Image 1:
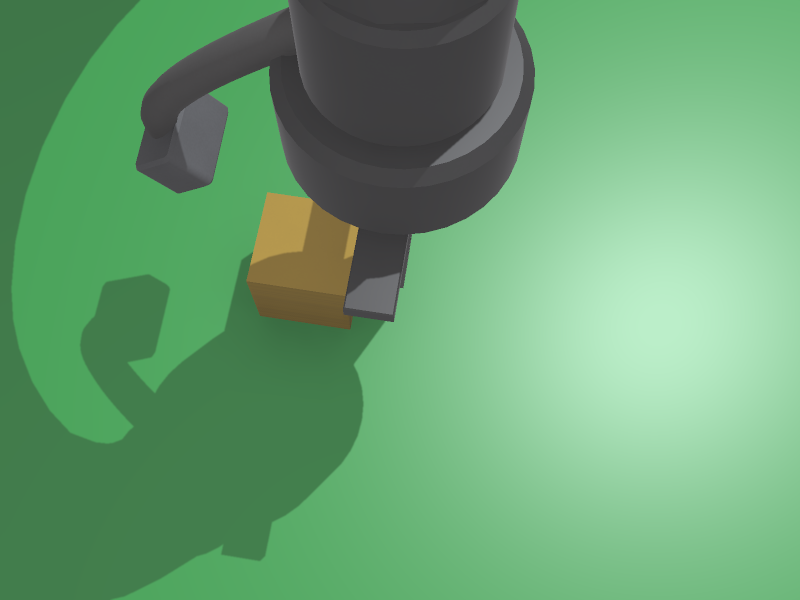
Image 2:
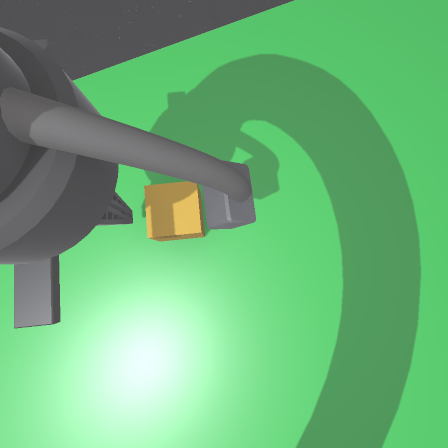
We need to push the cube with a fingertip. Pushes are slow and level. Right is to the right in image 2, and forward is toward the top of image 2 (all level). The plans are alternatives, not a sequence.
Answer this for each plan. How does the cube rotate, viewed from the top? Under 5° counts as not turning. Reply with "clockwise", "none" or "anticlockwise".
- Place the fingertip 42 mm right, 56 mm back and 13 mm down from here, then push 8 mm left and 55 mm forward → clockwise
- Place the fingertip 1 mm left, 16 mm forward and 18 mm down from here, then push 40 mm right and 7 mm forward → clockwise
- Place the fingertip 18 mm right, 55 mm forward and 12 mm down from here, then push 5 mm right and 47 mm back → anticlockwise
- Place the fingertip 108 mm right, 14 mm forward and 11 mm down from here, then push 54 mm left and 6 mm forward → anticlockwise
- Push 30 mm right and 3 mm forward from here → none
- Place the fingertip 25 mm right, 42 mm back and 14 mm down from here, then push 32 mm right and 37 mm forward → anticlockwise
